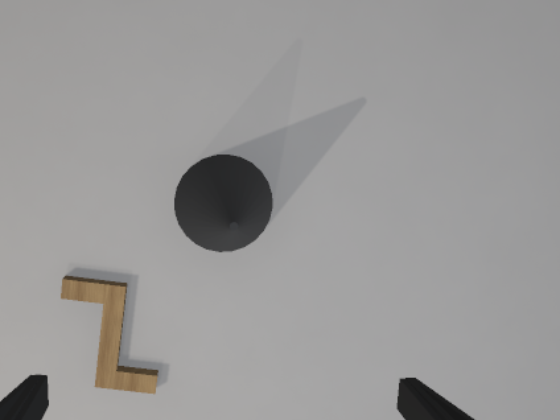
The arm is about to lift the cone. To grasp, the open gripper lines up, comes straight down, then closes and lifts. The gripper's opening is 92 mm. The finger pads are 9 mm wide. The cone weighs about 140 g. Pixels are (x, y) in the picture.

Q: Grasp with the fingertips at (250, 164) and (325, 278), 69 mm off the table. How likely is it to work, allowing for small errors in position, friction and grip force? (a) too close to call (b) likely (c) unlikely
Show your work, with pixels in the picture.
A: Way in: clear.
Between the pads: nothing. They close 14 mm to the side of it.
Answer: c
